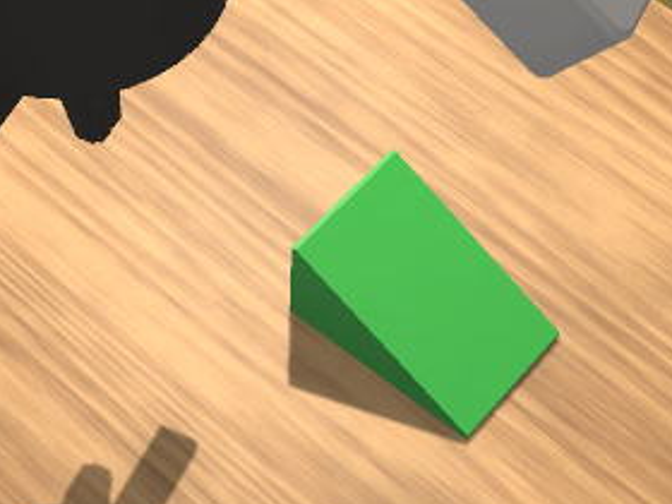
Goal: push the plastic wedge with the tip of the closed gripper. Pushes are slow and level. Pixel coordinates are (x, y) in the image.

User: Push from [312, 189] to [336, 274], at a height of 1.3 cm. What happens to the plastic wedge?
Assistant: It slides, and turns counterclockwise by about 20° (seen from above).
